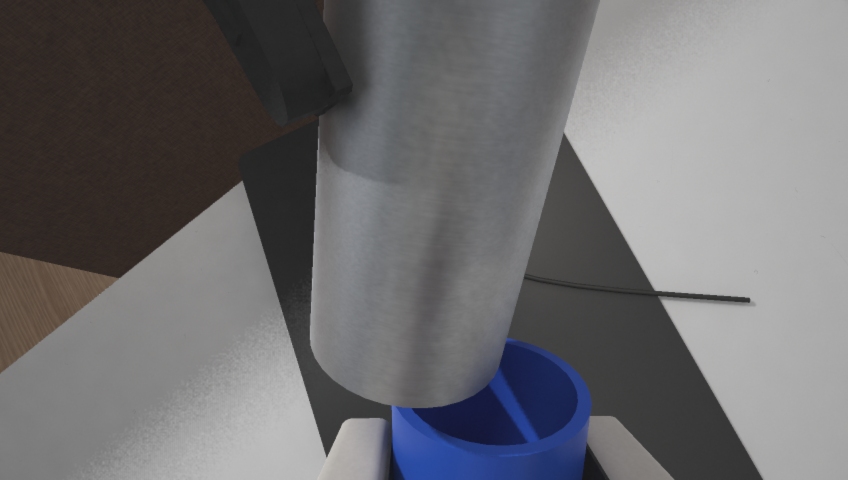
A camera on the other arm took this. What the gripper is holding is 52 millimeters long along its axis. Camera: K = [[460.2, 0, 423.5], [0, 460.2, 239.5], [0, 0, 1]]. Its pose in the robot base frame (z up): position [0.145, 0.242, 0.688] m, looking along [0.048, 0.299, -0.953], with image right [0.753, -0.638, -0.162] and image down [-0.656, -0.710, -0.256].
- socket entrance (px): (488, 383)
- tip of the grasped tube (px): (407, 335)
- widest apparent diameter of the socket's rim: 175 px
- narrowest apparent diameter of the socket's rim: 103 px
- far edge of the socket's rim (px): (483, 340)
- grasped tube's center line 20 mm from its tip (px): (426, 211)
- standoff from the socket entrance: 12 mm
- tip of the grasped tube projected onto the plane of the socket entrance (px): (407, 403)
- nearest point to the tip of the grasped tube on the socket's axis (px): (491, 319)
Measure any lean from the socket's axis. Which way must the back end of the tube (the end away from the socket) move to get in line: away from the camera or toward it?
Away from the camera
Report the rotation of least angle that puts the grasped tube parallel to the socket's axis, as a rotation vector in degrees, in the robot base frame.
[-8, 1, 8]
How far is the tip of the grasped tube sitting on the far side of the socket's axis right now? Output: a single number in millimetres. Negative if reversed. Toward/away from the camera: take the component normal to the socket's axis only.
-6
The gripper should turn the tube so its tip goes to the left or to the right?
So the tip goes to the right.
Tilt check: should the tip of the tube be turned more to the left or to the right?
right
